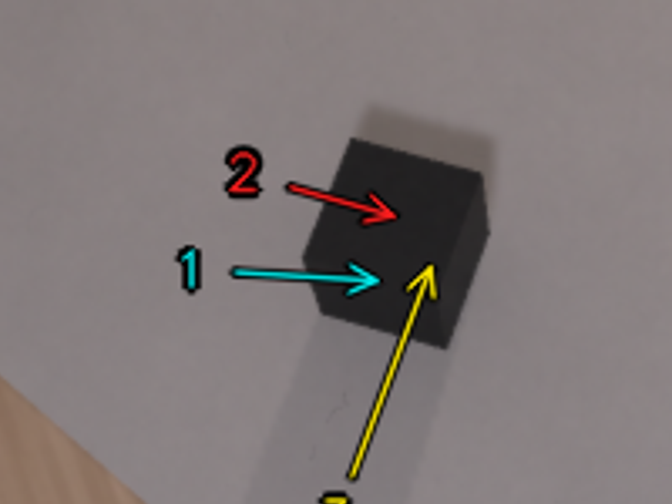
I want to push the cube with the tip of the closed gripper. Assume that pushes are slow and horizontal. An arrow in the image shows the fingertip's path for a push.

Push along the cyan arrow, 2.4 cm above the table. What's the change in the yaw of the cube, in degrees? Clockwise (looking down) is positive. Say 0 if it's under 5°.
-24
